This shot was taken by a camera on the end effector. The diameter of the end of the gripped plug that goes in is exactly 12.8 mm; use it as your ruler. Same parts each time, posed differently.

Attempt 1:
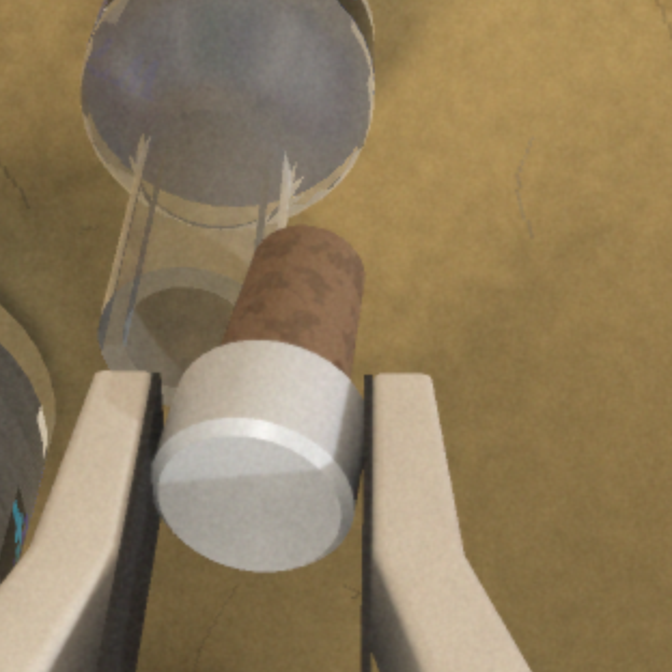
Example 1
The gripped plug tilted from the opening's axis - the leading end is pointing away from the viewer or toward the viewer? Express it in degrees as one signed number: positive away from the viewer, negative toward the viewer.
-3

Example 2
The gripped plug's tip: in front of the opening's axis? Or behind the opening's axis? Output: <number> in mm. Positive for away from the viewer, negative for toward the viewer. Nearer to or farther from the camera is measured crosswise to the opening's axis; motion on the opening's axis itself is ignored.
-13

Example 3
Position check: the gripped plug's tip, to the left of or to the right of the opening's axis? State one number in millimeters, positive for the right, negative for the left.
12

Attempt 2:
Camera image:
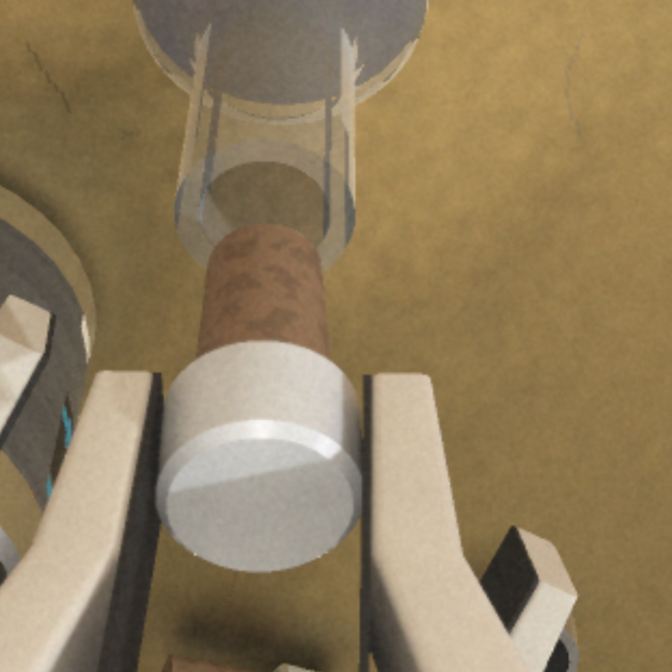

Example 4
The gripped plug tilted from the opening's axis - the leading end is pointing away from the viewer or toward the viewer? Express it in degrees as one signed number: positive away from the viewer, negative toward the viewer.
-1

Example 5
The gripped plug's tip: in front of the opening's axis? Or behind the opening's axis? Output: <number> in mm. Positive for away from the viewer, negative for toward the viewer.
2

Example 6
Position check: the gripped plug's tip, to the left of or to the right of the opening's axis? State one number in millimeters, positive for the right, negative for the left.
0

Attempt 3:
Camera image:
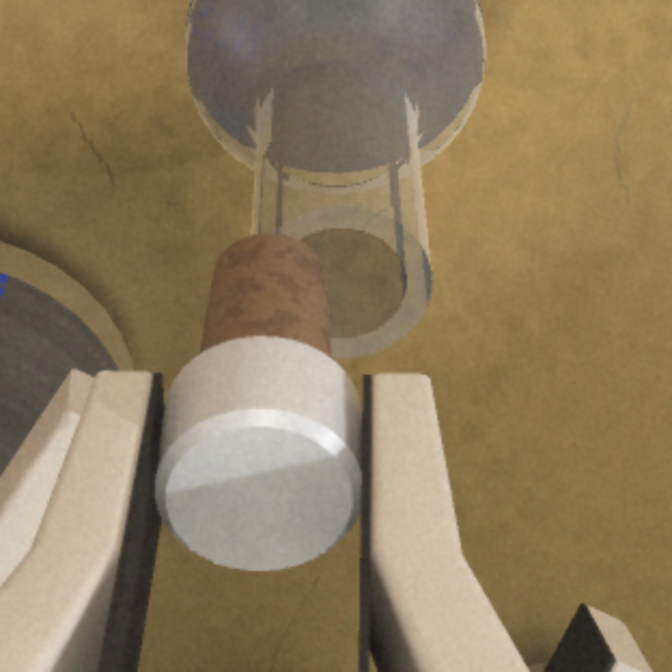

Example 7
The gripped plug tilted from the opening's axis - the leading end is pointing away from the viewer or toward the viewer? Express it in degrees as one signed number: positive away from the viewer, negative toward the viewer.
0

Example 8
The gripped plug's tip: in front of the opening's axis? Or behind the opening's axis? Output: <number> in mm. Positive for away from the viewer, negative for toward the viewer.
0

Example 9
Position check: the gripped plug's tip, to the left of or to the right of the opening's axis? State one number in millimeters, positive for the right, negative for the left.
-7

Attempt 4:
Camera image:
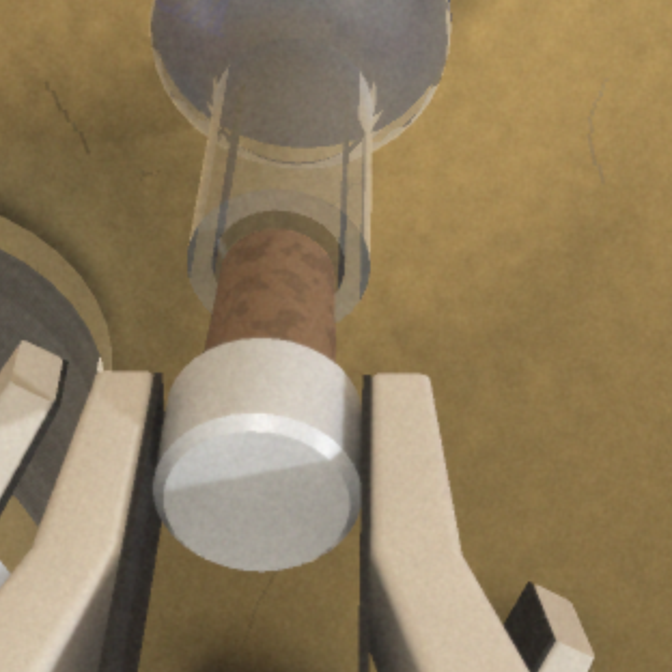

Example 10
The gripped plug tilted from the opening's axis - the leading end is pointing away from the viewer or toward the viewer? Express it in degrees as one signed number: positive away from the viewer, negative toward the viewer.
0

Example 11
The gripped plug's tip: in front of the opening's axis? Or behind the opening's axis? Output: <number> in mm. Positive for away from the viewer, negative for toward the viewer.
0

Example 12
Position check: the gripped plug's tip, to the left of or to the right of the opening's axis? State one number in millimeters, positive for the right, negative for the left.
0

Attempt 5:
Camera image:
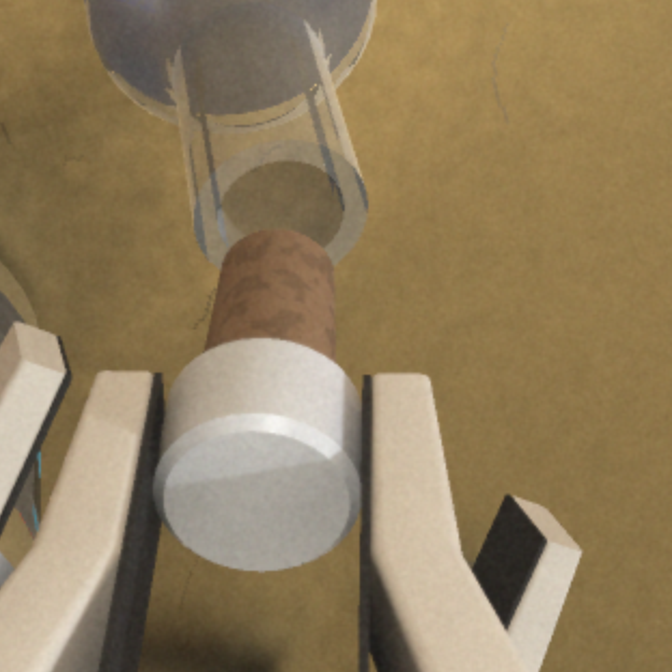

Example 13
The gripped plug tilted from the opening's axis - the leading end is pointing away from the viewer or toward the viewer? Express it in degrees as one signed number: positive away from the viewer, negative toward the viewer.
2

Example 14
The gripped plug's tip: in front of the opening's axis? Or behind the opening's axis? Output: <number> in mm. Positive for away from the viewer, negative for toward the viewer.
0

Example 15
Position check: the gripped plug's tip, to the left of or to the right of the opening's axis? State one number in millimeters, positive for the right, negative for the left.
-2

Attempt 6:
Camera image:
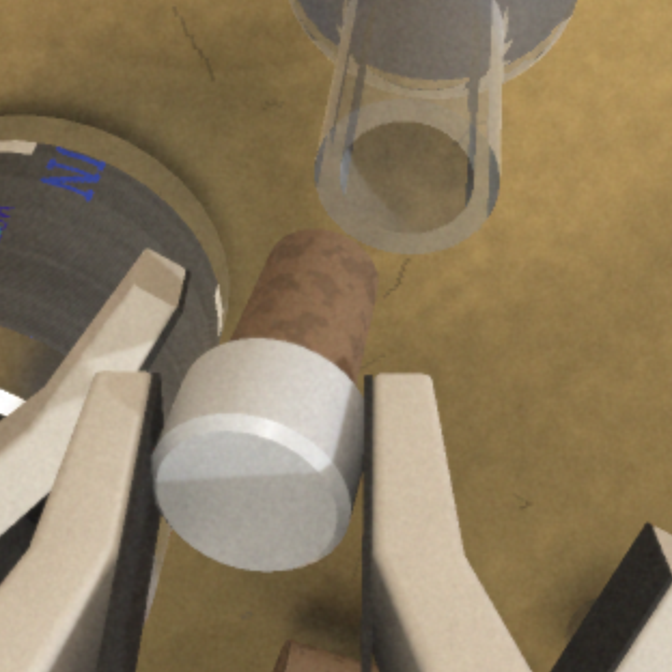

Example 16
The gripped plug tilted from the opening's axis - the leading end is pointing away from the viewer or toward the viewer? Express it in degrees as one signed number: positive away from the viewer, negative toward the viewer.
-1

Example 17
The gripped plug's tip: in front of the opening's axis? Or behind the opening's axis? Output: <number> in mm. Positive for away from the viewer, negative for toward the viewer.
10

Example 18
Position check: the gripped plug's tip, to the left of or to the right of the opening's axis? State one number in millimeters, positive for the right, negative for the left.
-7
